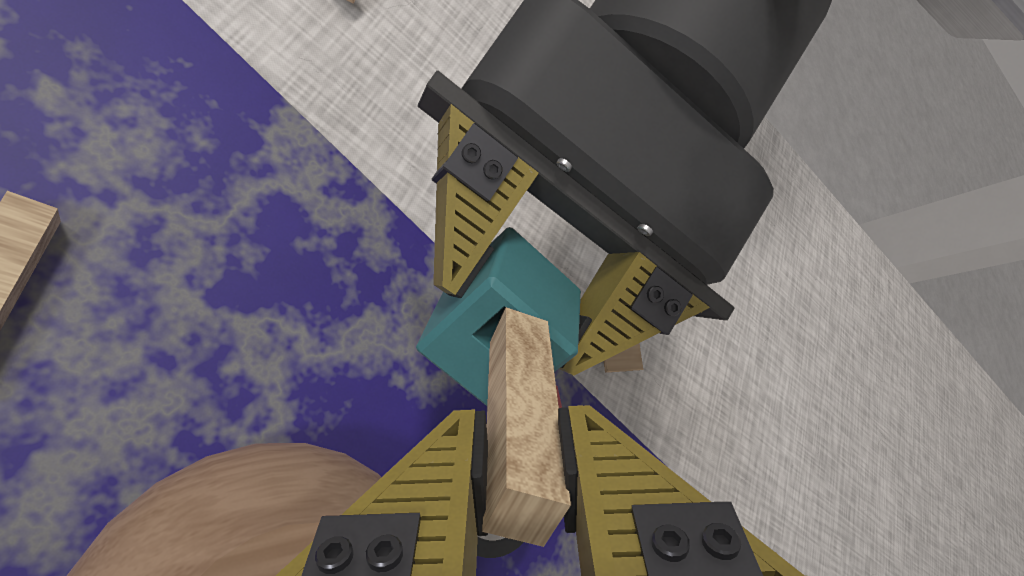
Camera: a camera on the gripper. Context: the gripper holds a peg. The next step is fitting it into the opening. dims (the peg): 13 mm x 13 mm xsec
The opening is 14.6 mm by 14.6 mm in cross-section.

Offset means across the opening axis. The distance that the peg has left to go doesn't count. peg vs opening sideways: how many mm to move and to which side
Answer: 3.3 mm, left
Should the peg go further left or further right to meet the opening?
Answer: left
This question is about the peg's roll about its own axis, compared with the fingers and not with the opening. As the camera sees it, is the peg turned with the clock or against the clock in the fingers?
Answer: with
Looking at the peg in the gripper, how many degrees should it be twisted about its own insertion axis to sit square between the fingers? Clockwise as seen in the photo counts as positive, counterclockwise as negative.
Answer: -23.8°
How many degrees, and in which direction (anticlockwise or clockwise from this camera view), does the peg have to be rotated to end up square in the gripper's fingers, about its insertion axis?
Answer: 23.8°, anticlockwise
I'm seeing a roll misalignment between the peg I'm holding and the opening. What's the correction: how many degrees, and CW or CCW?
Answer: 20.9° CW
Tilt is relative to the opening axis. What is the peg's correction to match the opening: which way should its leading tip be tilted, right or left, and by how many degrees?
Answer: Right, 8.1 degrees
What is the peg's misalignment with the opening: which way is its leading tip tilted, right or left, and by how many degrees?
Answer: Left, 8.1 degrees
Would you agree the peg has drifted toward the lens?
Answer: Yes
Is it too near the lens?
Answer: Yes
